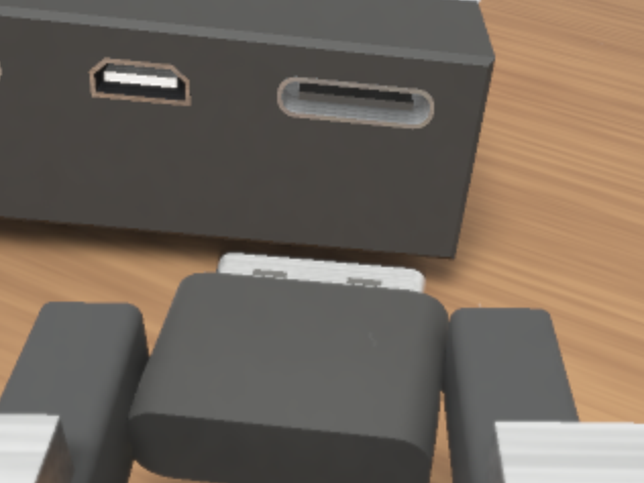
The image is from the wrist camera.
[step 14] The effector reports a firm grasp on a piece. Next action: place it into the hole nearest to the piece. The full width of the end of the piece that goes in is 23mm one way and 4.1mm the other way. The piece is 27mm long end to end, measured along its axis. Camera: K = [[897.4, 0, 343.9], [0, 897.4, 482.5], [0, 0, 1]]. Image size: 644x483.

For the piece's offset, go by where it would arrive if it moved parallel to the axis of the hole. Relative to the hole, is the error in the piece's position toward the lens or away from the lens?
Toward the lens
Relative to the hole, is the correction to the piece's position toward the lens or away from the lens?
Away from the lens
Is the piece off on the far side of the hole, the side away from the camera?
No
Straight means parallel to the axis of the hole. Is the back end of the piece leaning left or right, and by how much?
Left, 7°
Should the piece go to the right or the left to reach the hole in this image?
The right
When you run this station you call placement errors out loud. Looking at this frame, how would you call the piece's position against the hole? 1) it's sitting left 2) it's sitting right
1
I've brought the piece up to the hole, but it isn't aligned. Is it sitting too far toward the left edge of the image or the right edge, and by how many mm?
The left edge, 3.8 mm
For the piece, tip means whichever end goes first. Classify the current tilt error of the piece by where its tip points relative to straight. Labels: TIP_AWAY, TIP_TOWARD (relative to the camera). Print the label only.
TIP_TOWARD
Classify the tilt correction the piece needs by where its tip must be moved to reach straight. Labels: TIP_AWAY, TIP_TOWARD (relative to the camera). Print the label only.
TIP_AWAY
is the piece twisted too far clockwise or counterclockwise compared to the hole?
counterclockwise
